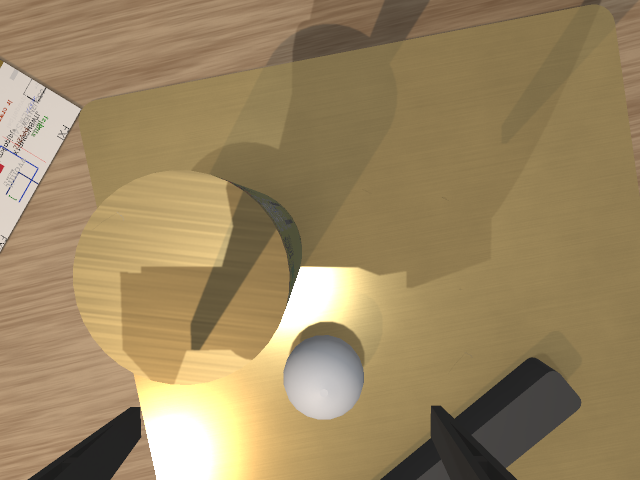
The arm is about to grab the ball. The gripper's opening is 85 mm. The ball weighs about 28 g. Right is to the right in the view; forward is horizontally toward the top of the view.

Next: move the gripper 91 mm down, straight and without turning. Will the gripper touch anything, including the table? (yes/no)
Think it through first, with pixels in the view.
Path of the gripper's tip: (285, 421) to (299, 334)
Height above the table: 133 mm to 42 mm
After 24 mm, a finger hits the can at (160, 381).
Answer: yes

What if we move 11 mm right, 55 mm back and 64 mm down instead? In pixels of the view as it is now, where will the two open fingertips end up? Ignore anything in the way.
(226, 472) and (415, 471)
